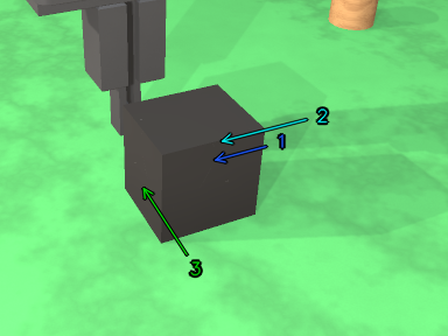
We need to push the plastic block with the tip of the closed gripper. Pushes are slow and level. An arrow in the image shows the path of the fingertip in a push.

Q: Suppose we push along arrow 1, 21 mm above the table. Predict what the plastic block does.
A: It slides along with almost no turn.
